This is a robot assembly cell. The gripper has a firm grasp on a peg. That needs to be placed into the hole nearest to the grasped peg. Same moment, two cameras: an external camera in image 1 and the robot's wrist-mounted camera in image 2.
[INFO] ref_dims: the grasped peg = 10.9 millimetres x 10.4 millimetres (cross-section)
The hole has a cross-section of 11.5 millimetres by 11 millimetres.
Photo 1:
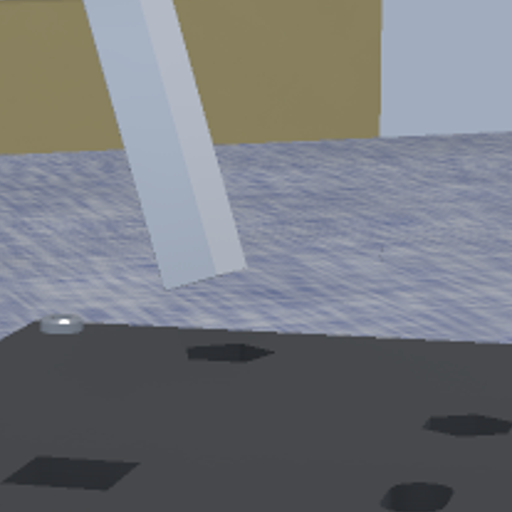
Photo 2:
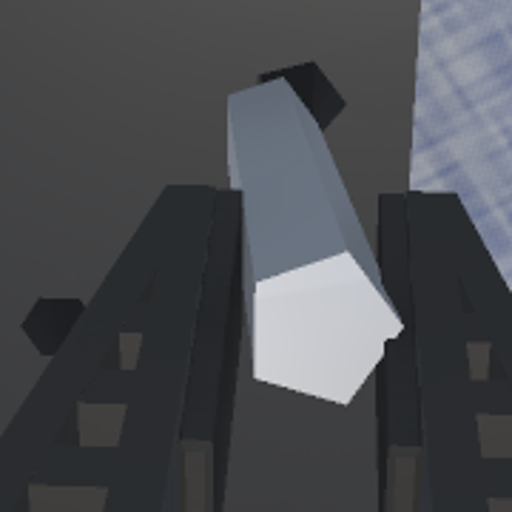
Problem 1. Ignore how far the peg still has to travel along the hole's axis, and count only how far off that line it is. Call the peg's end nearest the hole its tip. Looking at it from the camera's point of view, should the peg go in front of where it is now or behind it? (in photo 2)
behind

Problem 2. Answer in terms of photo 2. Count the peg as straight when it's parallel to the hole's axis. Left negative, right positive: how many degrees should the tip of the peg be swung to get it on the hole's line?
5°

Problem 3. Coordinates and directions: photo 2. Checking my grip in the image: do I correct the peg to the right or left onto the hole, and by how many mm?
Right, 3 mm

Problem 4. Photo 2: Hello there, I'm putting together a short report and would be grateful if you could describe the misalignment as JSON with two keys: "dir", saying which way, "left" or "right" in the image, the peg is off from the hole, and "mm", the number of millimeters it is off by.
{"dir": "left", "mm": 3}

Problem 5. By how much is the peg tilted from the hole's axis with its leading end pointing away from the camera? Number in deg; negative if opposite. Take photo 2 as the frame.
18
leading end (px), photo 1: (201, 280)
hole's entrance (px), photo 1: (227, 352)
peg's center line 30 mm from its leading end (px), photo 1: (134, 40)
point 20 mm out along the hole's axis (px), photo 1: (227, 190)
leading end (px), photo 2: (267, 124)
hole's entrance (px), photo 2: (297, 102)
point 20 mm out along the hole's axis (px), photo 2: (291, 194)
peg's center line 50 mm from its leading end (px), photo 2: (304, 261)
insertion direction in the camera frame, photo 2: [0.02, -0.37, 0.93]
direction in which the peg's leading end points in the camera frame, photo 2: [-0.09, -0.07, 0.99]
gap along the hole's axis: 9 mm
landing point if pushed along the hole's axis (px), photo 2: (271, 84)
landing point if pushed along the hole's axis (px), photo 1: (201, 356)
